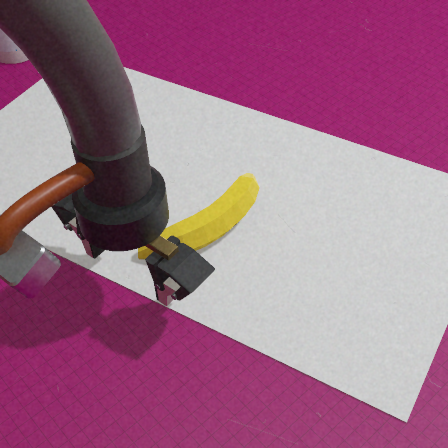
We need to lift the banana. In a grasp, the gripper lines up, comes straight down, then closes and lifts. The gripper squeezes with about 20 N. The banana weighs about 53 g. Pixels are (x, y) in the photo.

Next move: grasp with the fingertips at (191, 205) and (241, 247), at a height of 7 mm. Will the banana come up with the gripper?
Yes.

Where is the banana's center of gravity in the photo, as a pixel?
(211, 218)
